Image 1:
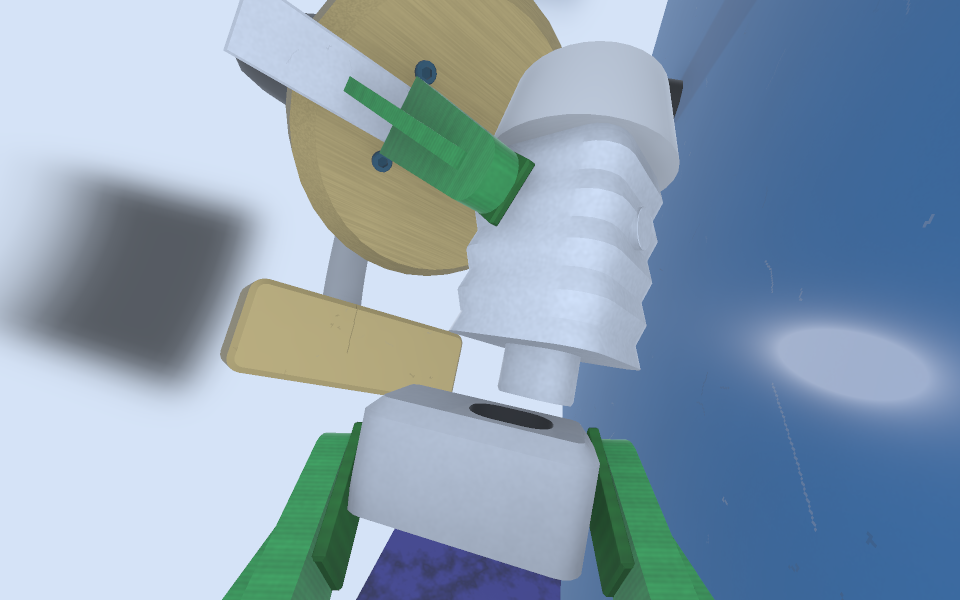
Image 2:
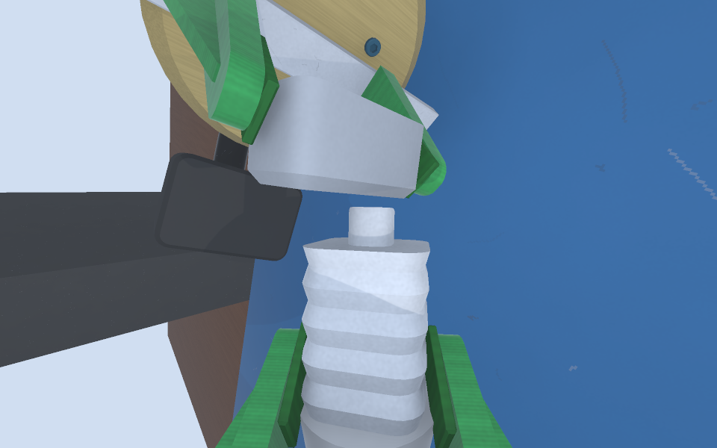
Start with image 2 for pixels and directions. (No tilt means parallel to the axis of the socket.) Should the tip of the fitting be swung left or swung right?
It should be swung right.
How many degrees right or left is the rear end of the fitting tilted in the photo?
5° right.
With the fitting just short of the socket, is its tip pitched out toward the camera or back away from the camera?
Back away from the camera
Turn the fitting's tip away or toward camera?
toward
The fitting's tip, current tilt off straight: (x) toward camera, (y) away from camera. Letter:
y
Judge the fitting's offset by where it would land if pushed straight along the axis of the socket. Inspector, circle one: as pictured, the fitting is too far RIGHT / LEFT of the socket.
Right
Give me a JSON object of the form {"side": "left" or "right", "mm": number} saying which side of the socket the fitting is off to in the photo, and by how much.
{"side": "right", "mm": 4.8}
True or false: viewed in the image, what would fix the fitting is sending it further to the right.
False
